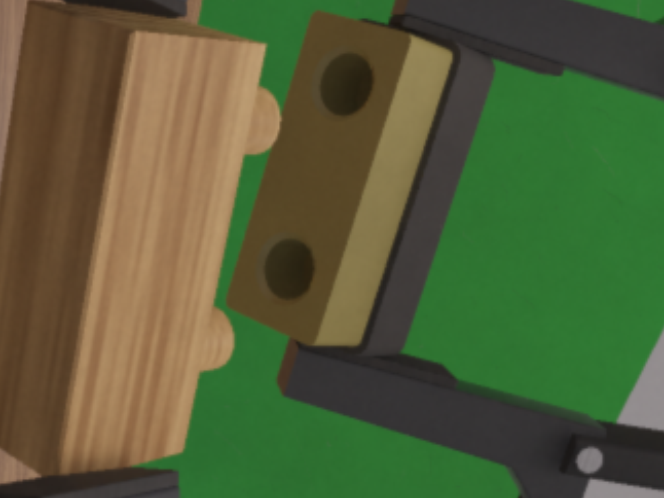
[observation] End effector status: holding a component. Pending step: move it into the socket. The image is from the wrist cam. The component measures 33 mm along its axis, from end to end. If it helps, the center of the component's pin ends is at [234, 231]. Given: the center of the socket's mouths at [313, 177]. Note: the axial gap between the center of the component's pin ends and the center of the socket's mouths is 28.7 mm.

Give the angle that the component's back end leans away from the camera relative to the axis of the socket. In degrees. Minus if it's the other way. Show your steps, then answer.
Leading end at [234, 231]
30 mm back along its center line: [61, 244]
If it were straight, that would be at [67, 209]
The difference has a component of 2.2 px farther from the camera
At about 6.11 px/mm, that's 2.2 / 6.11 = 0.4 mm
Its back end leans asin(0.4 / 30) = 1° that way, so its leading end points closer to the camera
Answer: 1
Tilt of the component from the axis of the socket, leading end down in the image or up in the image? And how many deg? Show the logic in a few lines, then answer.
Leading end at [234, 231]
30 mm back along its center line: [61, 244]
If it were straight, that would be at [67, 209]
The difference has a component of 36.3 px down in the image
At about 8.85 px/mm, that's 36.3 / 8.85 = 4.1 mm
Its back end leans asin(4.1 / 30) = 8° that way, so its leading end points up in the image
Answer: 8° up
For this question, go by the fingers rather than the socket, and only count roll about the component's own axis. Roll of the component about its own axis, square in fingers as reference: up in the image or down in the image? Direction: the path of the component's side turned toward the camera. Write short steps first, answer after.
Across its leading end, its midline runs from [206, 364] to [263, 88]
Square in the fingers, that would run from [243, 374] to [224, 85]
So it's rolled about 20° down in the image
Answer: down
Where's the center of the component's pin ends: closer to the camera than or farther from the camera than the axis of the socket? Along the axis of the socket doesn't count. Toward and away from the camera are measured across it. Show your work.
Leading end at [234, 231], socket at [313, 177]
Gap along the axis ≈ 28.7 mm
Pushed straight in, it lands at [353, 246]
Its miss has a component of 51.3 px closer to the camera
Scale that way ≈ 5.39 px/mm
Offset = 51.3 / 5.39 = 9.5 mm
Answer: closer
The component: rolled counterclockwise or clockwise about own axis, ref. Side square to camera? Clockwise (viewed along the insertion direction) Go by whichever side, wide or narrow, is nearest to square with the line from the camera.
clockwise
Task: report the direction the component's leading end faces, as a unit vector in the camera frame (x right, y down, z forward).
[0.64, -0.09, 0.76]
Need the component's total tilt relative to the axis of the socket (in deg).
8
